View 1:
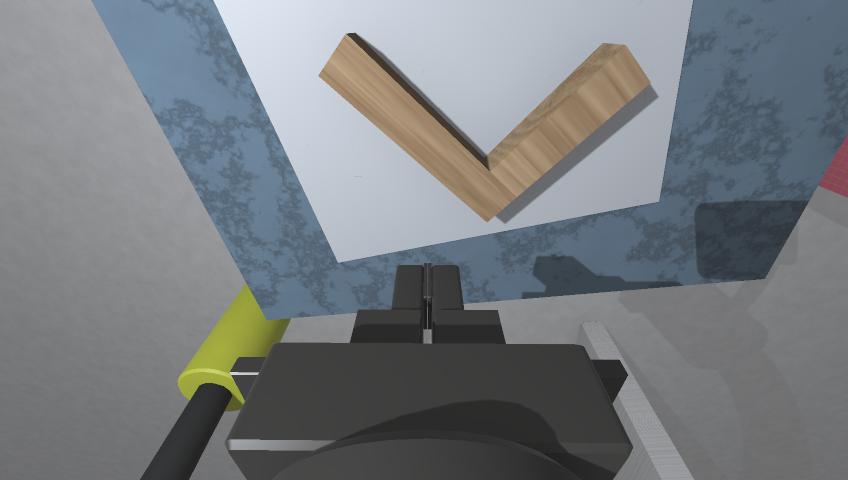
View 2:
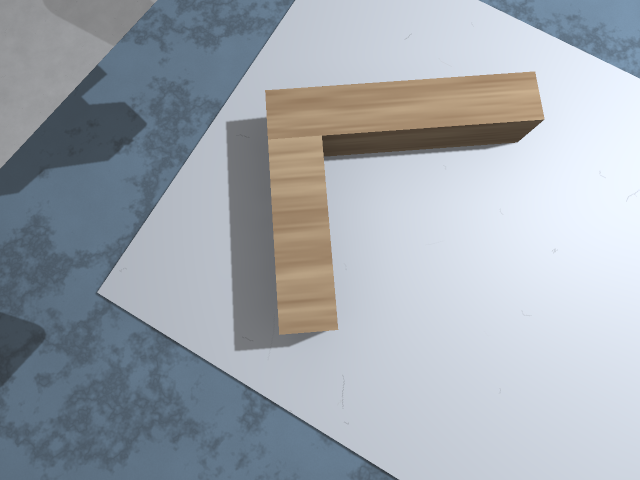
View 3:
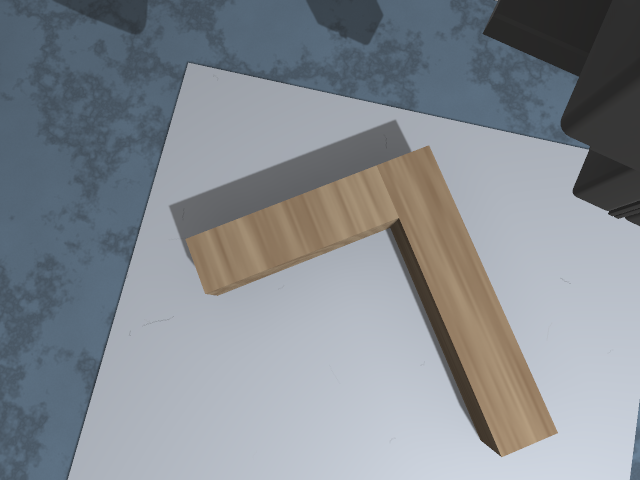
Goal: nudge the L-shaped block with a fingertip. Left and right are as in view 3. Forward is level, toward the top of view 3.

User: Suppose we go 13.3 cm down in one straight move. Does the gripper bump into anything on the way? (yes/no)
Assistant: yes
